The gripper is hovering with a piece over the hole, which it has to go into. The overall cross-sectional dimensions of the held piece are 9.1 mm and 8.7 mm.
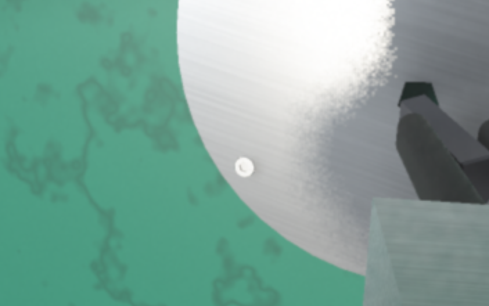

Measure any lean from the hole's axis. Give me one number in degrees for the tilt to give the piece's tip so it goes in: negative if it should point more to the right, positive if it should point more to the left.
-18°
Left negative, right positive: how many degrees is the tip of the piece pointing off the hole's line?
-18°
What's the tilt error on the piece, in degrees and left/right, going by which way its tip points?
18° left
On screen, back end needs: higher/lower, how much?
Higher, 5°
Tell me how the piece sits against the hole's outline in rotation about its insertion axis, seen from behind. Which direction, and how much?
Counterclockwise, 12 degrees
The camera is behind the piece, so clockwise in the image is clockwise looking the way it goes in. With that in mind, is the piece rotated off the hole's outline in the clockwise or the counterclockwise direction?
It's rotated off in the counterclockwise direction.
